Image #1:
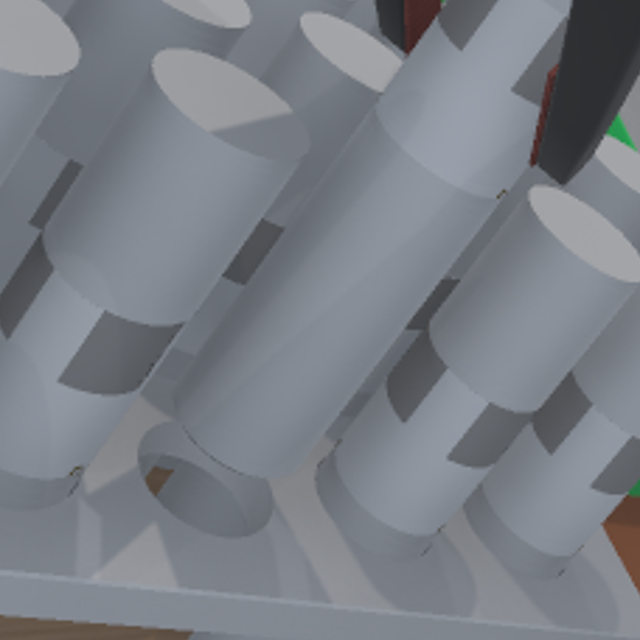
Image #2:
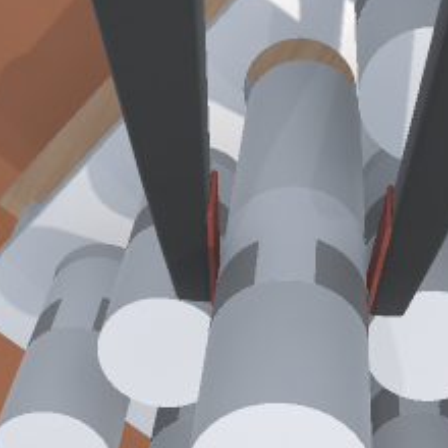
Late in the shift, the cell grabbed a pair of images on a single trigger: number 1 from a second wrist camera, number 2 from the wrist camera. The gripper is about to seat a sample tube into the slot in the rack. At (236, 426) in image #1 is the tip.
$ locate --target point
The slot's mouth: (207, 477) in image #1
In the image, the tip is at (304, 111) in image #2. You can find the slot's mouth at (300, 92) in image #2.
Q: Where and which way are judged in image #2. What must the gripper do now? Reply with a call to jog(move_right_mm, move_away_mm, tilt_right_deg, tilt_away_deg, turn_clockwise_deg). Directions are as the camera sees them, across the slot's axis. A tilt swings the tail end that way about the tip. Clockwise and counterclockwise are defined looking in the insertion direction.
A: jog(-0.9, 0.0, 0, -1, 0)
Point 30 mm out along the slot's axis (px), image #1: (321, 320)
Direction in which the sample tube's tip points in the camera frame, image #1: [-0.58, 0.78, 0.24]
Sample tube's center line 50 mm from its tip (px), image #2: (294, 247)
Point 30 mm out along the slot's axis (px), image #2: (295, 159)
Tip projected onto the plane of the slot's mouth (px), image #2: (305, 92)
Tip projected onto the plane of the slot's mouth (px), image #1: (202, 472)
